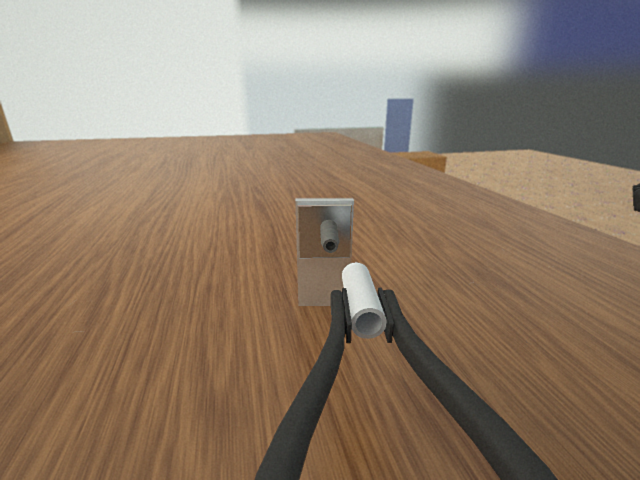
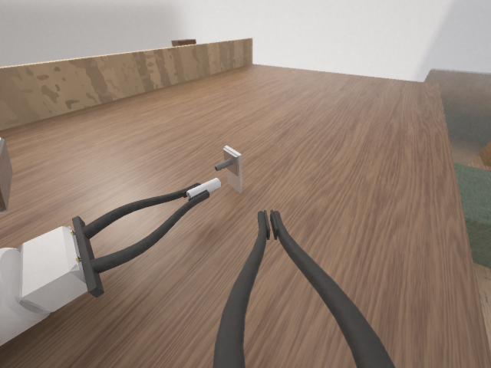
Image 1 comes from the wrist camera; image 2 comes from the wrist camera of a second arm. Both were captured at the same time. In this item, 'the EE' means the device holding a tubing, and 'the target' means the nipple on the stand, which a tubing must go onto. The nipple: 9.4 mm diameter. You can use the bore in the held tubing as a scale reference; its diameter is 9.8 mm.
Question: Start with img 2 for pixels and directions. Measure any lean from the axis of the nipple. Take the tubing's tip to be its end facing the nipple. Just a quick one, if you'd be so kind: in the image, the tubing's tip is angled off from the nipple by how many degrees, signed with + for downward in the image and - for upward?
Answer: +2.2°
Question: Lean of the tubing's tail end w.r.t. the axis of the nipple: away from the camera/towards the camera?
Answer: Towards
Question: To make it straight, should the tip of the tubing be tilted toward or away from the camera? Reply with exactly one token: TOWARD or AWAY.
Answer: TOWARD
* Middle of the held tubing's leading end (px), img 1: (355, 274)
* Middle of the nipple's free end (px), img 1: (330, 246)
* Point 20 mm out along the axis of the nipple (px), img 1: (332, 264)
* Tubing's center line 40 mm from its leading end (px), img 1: (368, 320)
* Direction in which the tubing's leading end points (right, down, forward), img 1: [-0.02, -0.34, 0.94]
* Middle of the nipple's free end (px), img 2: (216, 168)
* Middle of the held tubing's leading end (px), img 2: (218, 182)
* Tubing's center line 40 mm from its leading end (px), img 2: (190, 195)
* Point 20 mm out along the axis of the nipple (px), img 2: (202, 175)
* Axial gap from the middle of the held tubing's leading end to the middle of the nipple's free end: 6 mm
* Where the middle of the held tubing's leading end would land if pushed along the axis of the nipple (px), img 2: (222, 180)
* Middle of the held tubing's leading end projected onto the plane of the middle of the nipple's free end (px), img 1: (354, 268)
